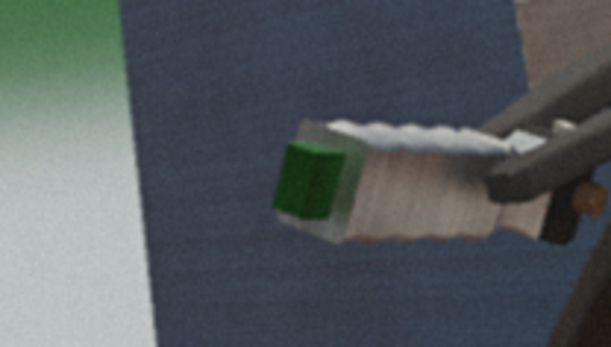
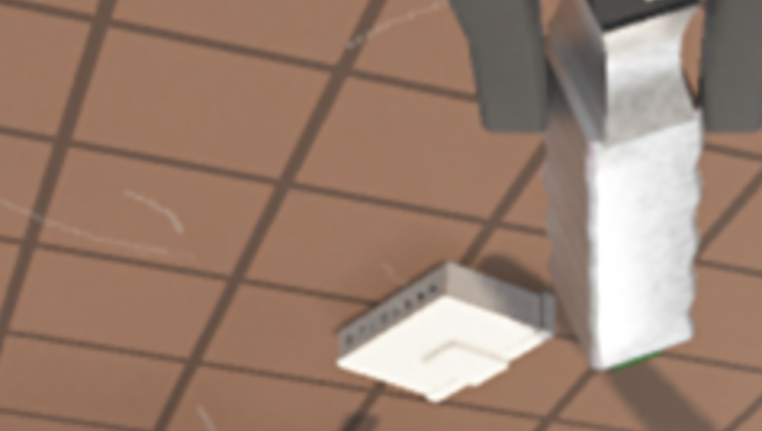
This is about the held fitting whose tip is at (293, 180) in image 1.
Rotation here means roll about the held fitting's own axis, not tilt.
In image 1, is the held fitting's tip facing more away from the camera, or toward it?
Toward
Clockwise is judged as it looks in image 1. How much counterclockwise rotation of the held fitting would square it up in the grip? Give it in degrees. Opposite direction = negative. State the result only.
21.8
